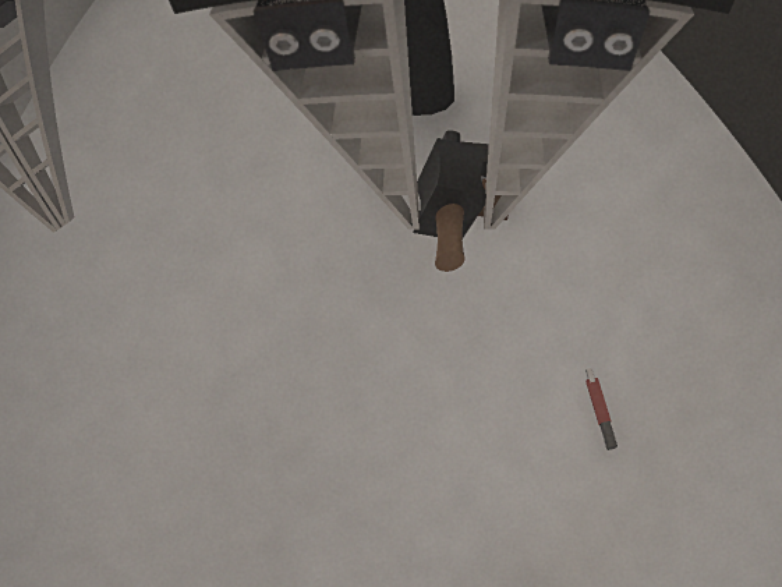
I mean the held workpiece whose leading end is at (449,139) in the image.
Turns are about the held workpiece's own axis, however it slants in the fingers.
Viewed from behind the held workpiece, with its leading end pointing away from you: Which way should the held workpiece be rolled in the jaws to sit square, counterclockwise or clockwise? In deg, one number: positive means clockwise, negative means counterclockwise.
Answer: -19

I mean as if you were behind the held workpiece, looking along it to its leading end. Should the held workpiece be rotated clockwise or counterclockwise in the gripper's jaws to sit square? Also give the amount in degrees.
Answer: Counterclockwise, 19°
